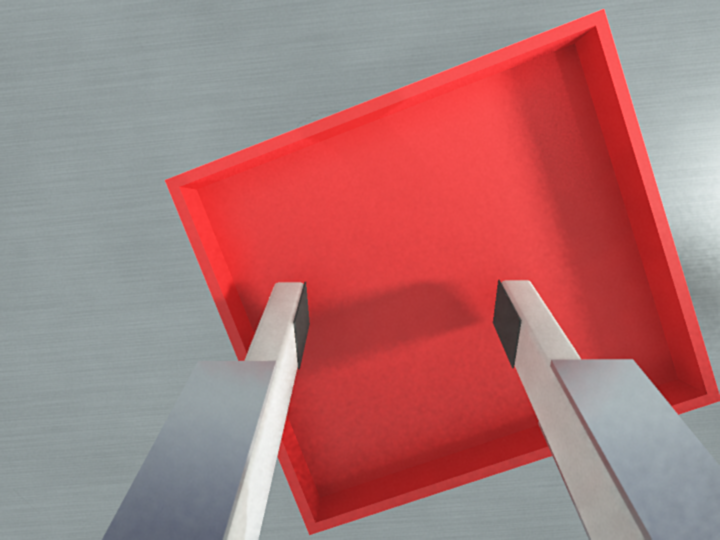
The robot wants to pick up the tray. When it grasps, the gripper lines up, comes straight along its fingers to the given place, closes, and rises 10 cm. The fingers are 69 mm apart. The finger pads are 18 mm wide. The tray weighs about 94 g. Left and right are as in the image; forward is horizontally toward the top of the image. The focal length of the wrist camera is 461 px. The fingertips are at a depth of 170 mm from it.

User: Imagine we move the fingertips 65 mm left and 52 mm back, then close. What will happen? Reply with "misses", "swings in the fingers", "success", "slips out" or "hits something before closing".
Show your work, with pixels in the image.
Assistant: Open fingertips: (143, 435) and (320, 435)
Their height above the table: 13 mm
Way in: clear.
The fingers overlap it by 10 mm from their tips.
Width at the pads: 8 mm
Once gripped, the pads press on it head-on.
Weight: about 94 g
Center of mass: (440, 285)
The pads can hold that.
Answer: success

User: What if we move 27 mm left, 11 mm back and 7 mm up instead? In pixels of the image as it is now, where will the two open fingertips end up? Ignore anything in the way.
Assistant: (232, 337) and (424, 336)
